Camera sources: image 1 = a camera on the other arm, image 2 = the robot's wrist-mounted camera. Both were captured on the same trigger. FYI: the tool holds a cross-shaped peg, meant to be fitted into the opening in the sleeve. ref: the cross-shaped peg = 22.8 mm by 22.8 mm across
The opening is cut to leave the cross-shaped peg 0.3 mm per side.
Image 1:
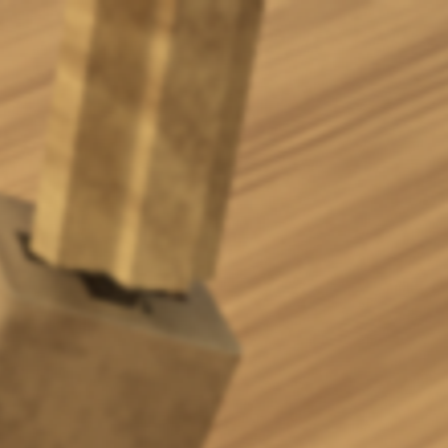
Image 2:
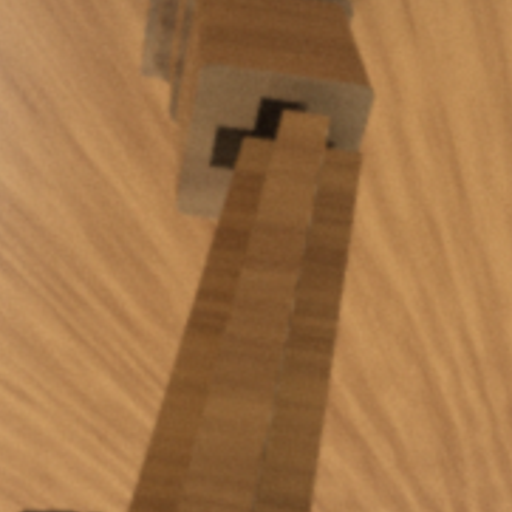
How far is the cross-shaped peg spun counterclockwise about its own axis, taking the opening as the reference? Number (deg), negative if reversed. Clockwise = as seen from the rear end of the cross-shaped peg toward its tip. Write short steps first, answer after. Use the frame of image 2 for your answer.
Across its tip, its midline runs from [243, 155] to [360, 171]
Matched to the opening, that would run from [244, 149] to [358, 177]
So it's rolled about 7° counterclockwise
=> 7
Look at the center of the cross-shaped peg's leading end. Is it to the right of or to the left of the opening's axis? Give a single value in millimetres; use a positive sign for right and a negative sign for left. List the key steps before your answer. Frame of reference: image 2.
Tip at [301, 163], opening at [271, 154]
Gap along the axis ≈ 3.0 mm
Pushed straight in, it lands at [299, 155]
Its miss has a component of 27.2 px right
Scale that way ≈ 5.13 px/mm
Offset = 27.2 / 5.13 = 5.3 mm
=> 5.3
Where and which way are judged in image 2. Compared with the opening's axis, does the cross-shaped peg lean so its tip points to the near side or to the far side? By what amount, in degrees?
3° to the near side
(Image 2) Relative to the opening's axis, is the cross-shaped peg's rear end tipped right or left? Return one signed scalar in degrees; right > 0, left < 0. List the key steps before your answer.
Tip at [301, 163]
50 mm back along its center line: [260, 342]
If it were straight, that would be at [332, 323]
The difference has a component of 74.7 px left
At about 6.49 px/mm, that's 74.7 / 6.49 = 11.5 mm
Its rear end leans asin(11.5 / 50) = 13° that way, so its tip points right
=> -13
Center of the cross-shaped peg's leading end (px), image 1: [122, 265]
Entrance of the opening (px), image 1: [102, 266]
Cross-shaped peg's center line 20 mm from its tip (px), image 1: [149, 107]
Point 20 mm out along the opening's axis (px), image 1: [154, 125]
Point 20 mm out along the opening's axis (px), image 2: [279, 207]
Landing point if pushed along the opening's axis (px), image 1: [114, 286]
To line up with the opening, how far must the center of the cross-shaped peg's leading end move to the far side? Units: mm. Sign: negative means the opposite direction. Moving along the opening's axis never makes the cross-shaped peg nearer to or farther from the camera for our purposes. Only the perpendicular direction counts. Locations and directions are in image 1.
5.0
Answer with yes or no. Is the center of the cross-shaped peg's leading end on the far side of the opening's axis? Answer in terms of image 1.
No
